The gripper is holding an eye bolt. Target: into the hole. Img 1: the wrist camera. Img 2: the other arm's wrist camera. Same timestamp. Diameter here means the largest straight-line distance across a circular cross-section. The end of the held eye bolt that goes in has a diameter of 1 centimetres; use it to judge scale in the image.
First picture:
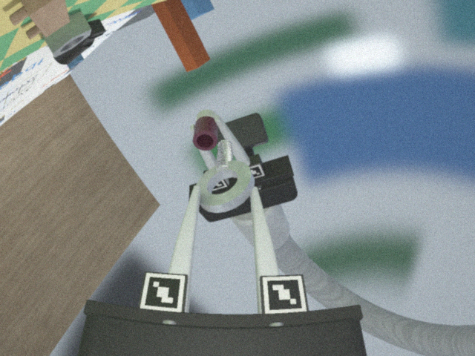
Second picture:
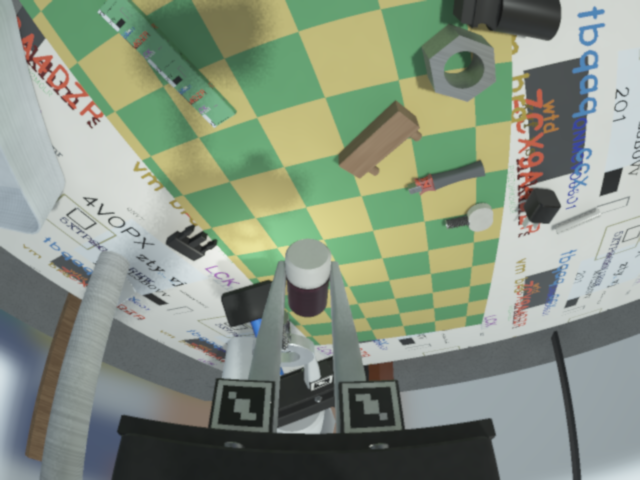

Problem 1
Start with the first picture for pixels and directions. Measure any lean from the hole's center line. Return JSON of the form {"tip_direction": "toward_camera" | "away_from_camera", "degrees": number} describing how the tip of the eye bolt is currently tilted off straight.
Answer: {"tip_direction": "away_from_camera", "degrees": 2}
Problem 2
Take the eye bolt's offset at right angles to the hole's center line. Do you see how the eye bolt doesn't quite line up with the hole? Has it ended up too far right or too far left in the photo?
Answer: It's ended up too far right.
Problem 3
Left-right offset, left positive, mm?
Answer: -13.4 mm
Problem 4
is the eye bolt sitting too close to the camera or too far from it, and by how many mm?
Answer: too close to the camera, 1.7 mm
